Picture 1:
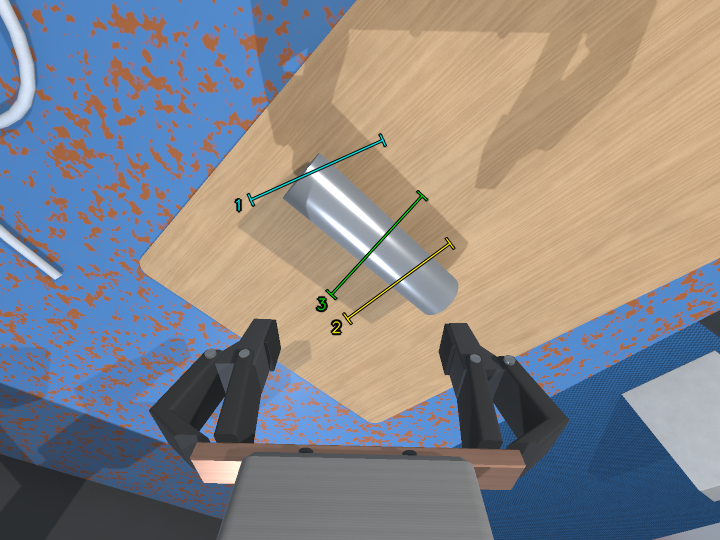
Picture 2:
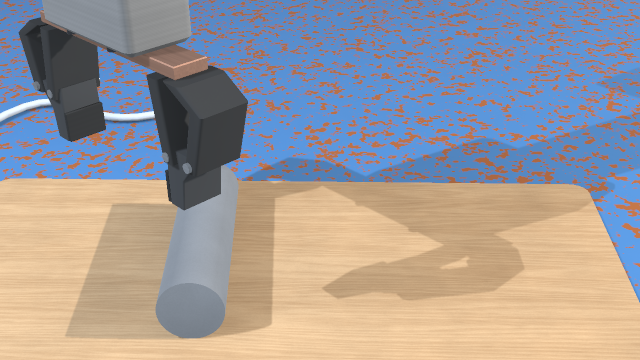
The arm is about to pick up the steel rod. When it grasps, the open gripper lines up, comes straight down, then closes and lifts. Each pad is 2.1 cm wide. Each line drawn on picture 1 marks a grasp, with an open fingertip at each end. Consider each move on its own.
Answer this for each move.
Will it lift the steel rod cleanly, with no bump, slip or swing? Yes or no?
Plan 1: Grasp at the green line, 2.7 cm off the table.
No
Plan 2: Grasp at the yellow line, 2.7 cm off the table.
No
